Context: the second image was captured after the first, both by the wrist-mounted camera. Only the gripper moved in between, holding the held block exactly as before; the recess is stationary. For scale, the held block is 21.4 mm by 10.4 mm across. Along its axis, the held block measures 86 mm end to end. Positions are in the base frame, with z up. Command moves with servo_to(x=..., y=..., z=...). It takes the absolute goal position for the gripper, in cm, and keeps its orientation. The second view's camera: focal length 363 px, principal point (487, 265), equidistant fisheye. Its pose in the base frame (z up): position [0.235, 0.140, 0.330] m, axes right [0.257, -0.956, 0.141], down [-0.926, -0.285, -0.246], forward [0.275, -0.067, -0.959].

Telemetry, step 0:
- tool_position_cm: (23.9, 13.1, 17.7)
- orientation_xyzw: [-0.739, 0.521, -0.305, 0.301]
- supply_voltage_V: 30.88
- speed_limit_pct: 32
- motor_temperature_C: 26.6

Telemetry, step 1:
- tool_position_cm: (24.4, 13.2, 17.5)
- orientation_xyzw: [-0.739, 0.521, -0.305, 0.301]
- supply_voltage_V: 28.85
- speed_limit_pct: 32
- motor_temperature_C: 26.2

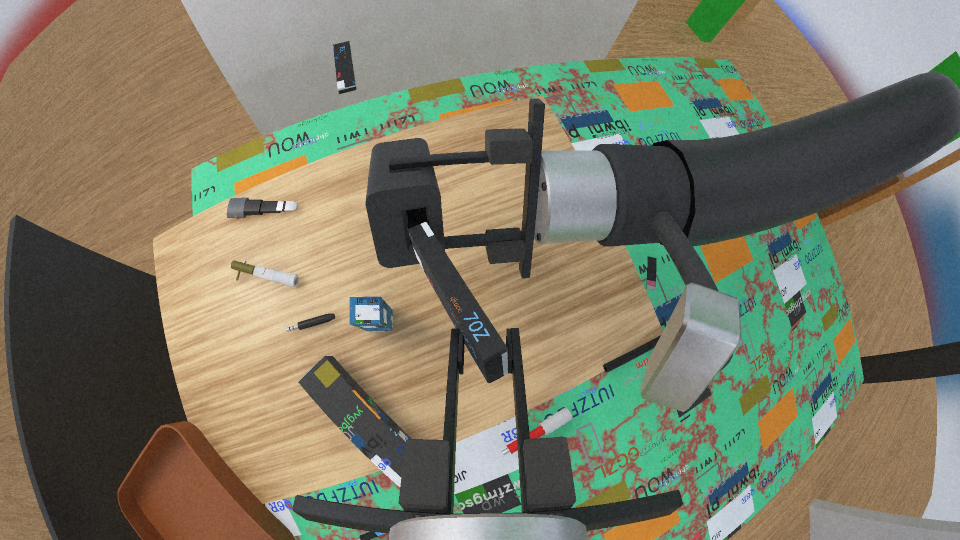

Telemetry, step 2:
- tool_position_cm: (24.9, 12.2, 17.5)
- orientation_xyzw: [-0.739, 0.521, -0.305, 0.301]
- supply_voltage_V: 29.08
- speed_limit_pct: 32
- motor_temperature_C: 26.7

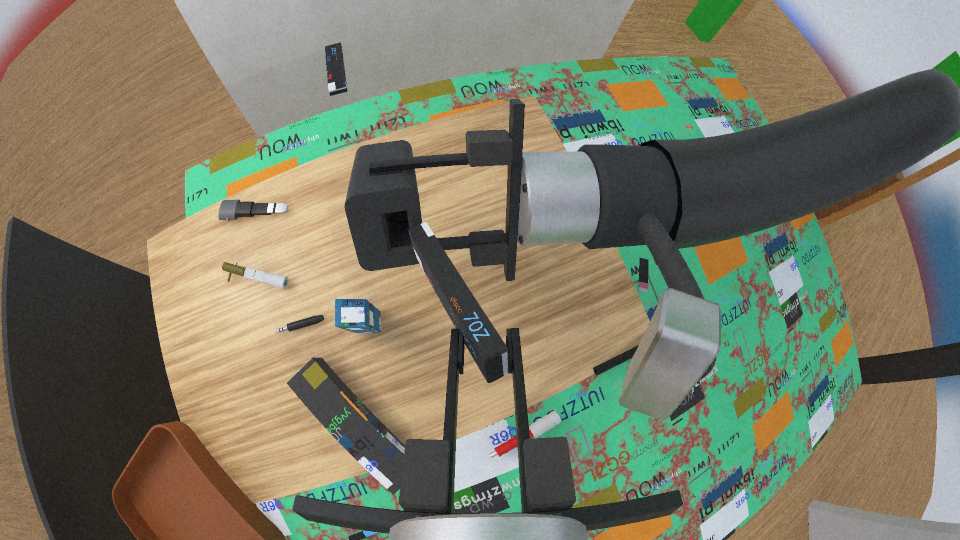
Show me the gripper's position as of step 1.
(24.4, 13.2, 17.5)

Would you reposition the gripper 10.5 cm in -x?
servo_to(x=14.4, y=12.2, z=17.5)
